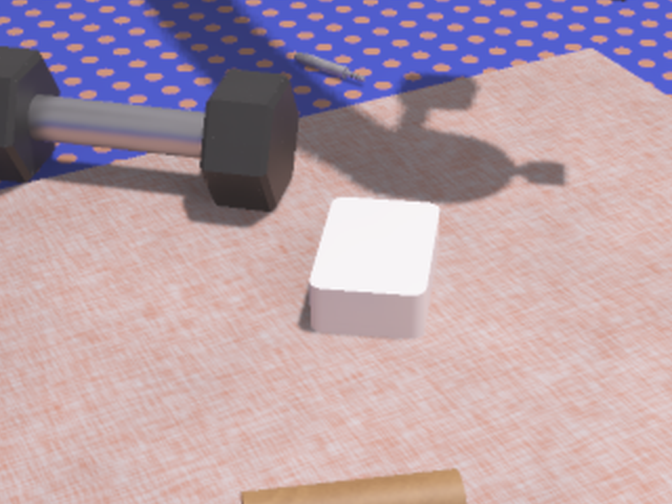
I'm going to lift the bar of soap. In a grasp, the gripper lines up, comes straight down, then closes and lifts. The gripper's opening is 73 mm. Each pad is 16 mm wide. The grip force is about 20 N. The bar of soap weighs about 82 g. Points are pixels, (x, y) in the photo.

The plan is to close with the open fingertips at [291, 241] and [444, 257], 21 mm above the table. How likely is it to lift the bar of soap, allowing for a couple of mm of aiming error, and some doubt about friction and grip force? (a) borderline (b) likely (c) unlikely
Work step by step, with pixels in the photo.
Way in: clear.
The fingers overlap it by 3 mm from their tips.
Width at the pads: 53 mm
Once gripped, the pads press on it head-on.
Weight: about 82 g
Center of mass: [376, 265], 1 mm horizontally from the middle of where it's gripped
The pads can hold that.
Answer: b
